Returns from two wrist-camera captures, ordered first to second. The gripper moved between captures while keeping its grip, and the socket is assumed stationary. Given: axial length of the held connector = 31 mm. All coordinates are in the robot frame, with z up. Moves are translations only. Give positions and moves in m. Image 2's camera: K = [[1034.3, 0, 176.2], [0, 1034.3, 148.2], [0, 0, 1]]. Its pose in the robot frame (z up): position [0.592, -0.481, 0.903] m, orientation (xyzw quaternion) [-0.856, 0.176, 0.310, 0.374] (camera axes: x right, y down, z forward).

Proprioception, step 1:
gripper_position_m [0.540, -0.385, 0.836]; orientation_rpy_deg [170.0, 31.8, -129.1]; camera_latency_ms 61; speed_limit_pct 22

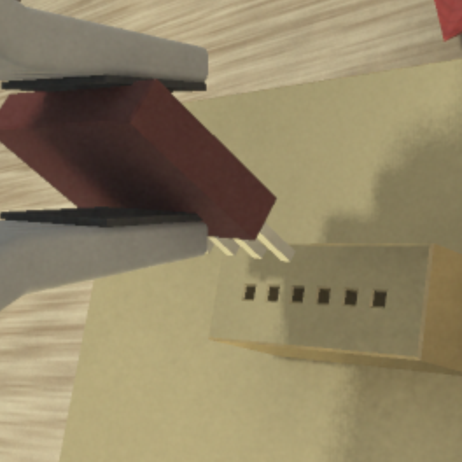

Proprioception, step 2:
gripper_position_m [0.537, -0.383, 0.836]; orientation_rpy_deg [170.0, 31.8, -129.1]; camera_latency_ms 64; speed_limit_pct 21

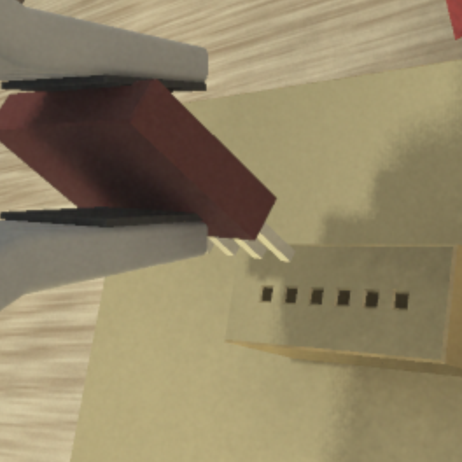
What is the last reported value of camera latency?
64 ms
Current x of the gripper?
0.537
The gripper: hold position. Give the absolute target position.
[0.537, -0.383, 0.836]
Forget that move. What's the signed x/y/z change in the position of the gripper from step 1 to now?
[-0.003, 0.002, 0.000]
